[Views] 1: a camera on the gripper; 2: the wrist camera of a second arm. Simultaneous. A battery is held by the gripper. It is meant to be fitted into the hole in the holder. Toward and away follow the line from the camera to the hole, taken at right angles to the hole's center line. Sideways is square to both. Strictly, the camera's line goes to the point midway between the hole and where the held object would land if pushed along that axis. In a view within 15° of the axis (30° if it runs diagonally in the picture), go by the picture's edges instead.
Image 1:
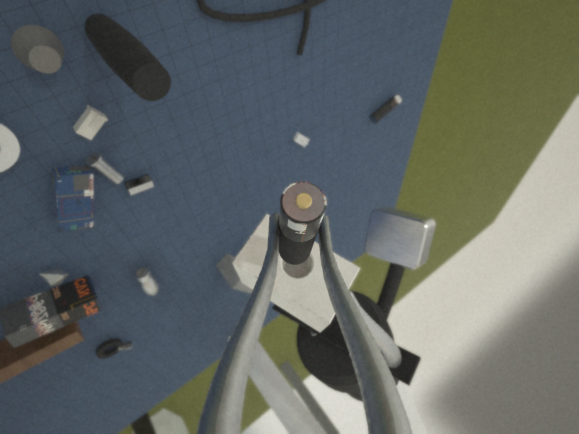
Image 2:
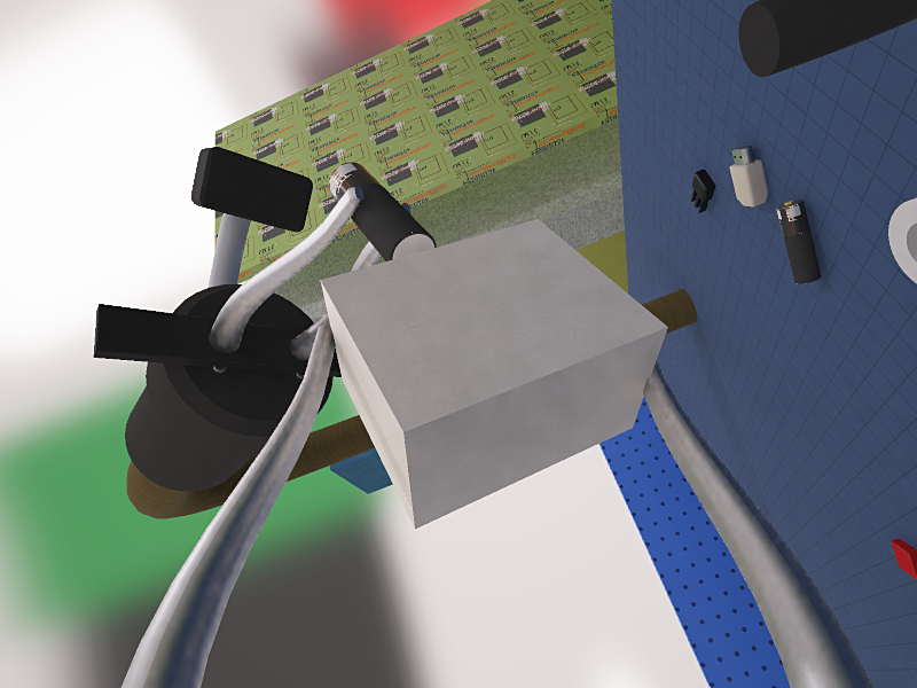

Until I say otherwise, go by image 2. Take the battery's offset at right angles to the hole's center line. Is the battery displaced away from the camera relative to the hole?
Yes

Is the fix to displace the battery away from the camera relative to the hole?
No

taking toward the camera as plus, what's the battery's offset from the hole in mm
-1.4 mm

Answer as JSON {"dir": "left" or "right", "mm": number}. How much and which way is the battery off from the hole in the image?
{"dir": "right", "mm": 1.4}

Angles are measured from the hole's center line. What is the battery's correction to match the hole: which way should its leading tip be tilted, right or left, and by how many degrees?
Left, 2 degrees

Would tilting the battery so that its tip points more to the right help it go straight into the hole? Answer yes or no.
no
